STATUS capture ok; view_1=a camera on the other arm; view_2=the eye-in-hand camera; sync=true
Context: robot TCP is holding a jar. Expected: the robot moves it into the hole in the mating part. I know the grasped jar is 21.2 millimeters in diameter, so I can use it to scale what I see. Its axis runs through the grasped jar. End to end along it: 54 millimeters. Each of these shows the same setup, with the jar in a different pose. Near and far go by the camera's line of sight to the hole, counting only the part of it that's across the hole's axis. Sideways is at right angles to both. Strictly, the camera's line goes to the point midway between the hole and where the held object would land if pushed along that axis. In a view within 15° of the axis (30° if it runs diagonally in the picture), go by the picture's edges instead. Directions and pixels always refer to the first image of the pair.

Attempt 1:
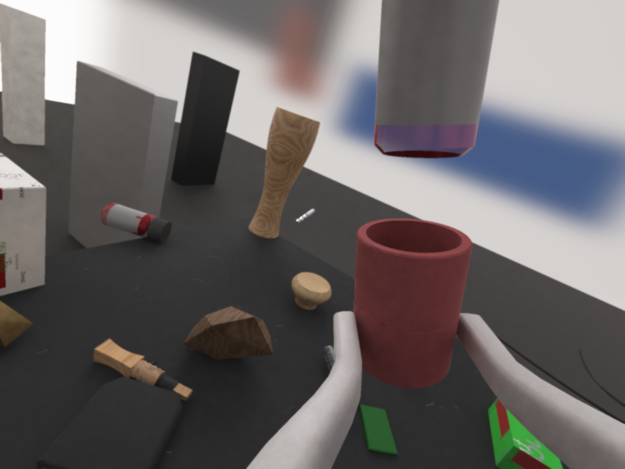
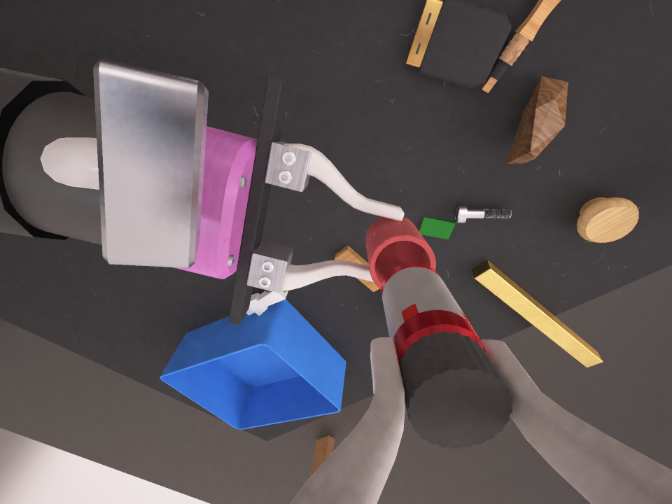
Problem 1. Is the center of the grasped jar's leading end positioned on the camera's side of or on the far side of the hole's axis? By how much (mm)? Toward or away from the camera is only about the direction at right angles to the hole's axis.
0.0 mm
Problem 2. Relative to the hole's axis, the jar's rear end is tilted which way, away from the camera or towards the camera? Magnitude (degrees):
0°
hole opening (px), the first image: (411,234)

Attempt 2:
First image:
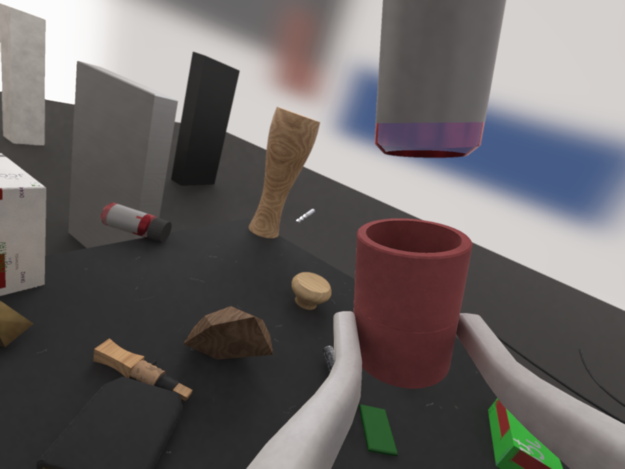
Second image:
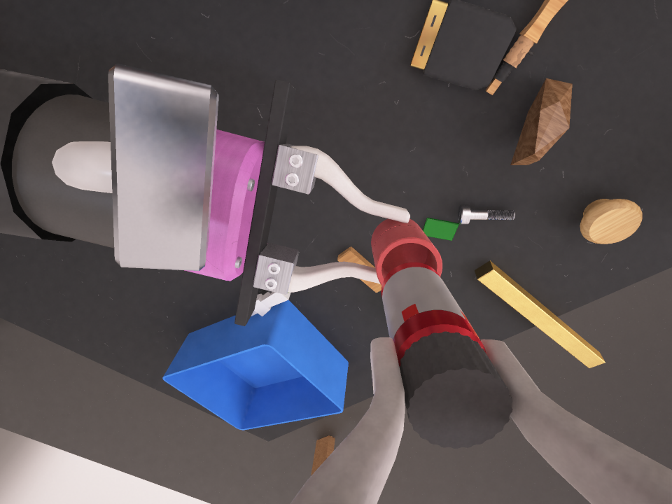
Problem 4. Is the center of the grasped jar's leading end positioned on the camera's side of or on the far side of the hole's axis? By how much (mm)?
camera's side, 3.0 mm
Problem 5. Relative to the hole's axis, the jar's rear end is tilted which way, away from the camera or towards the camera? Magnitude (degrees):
0°
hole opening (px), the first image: (411,234)

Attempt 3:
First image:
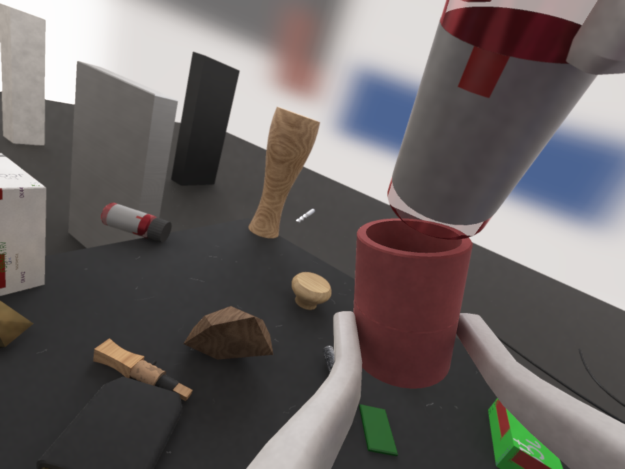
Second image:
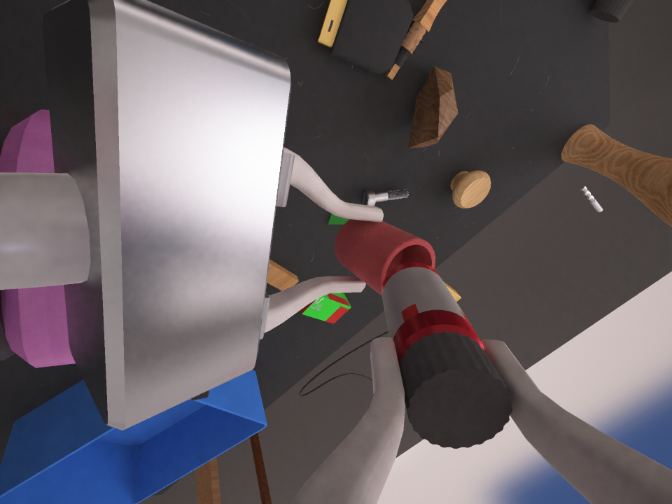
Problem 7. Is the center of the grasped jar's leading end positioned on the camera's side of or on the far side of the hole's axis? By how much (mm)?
camera's side, 5.1 mm
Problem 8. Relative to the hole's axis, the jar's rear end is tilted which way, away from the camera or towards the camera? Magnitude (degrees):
towards, 28°
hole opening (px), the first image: (411,234)

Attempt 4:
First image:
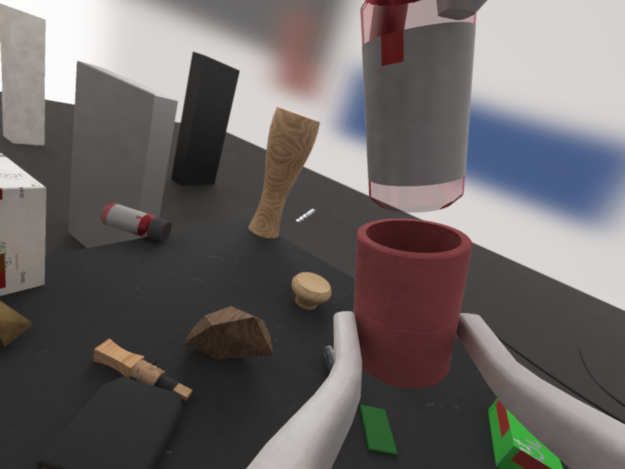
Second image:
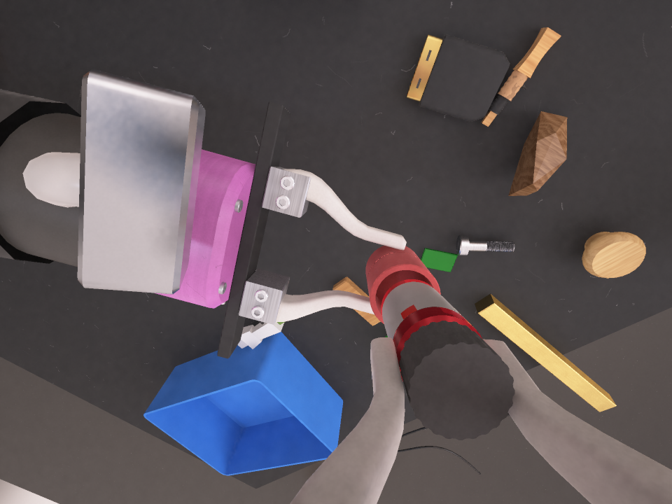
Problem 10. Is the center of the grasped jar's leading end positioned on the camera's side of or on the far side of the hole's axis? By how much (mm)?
far side, 0.3 mm
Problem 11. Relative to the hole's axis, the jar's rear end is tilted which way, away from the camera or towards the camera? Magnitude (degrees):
towards, 3°
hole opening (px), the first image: (411,234)

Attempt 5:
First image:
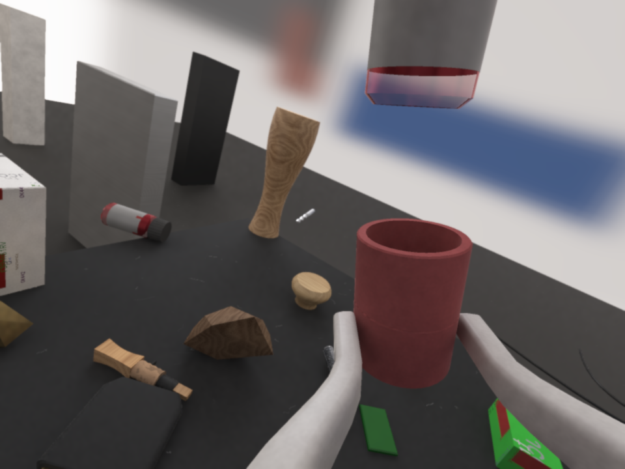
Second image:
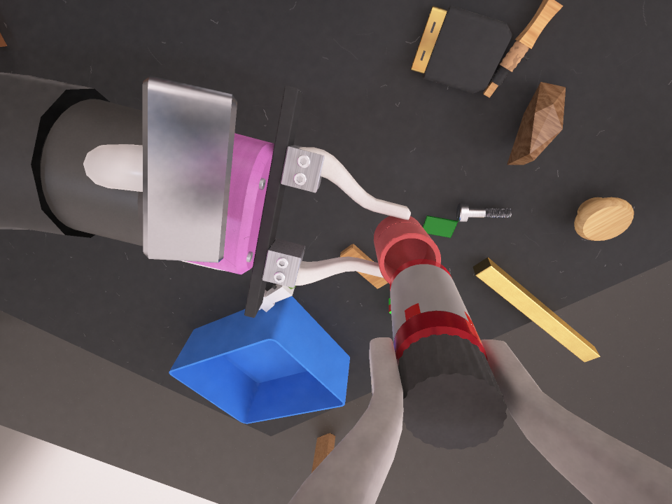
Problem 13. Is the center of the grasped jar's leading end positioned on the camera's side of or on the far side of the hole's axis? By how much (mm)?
camera's side, 3.3 mm
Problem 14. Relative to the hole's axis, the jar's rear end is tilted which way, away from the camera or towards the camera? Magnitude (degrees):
towards, 3°
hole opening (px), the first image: (411,234)

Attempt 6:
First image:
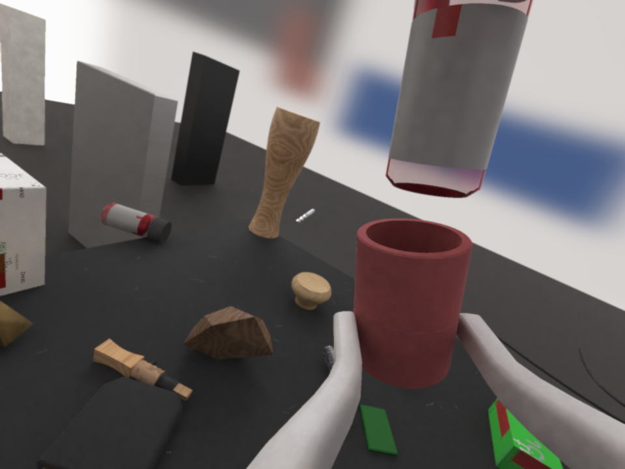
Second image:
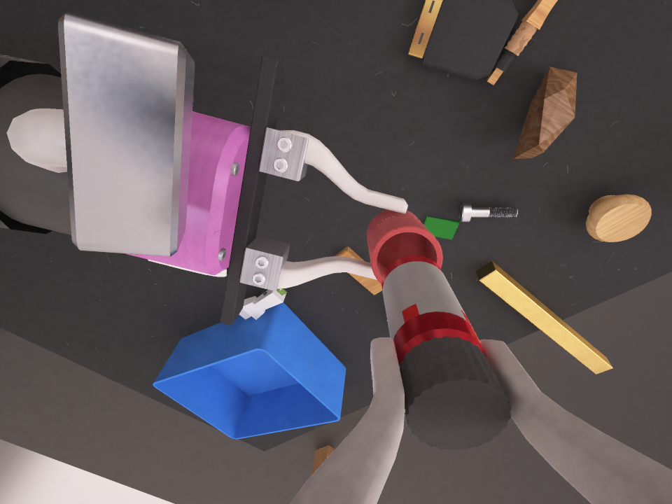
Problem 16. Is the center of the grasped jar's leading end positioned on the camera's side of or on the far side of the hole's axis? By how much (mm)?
far side, 1.7 mm
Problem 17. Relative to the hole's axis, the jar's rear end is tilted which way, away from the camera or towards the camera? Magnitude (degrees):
away, 3°
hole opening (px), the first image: (411,234)
